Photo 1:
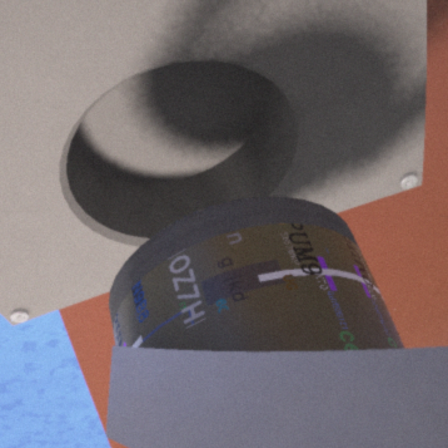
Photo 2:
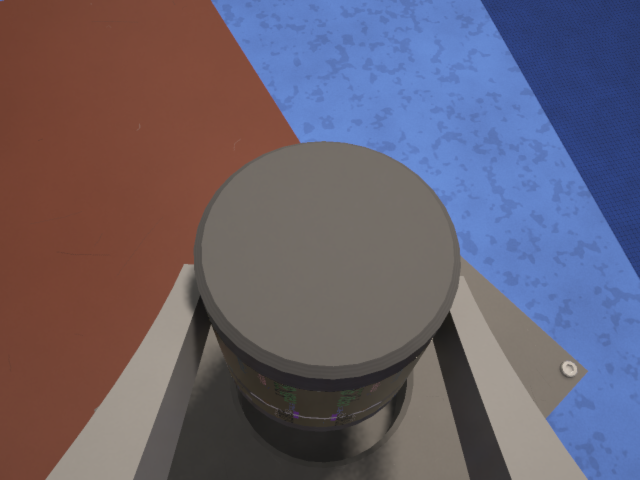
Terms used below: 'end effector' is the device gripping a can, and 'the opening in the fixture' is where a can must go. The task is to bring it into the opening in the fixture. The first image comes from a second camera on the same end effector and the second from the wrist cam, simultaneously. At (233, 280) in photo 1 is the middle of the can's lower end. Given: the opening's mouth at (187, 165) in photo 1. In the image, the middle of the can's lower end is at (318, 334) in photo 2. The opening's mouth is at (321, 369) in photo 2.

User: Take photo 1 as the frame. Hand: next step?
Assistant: It's lined up and straight, so push it straight in.

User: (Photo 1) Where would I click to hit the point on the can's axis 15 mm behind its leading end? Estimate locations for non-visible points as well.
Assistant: (251, 335)

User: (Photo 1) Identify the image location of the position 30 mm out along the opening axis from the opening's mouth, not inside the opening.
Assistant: (216, 252)

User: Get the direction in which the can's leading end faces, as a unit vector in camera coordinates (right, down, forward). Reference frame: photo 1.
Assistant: [-0.18, -0.83, 0.53]

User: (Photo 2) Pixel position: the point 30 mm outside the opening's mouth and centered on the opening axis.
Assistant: (325, 343)

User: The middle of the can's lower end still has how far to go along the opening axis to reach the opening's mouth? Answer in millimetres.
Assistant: 37.8 mm

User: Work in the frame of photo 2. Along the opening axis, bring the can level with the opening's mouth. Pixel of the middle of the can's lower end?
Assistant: (315, 368)

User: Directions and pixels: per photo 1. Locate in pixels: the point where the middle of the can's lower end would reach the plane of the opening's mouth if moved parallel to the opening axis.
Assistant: (195, 167)
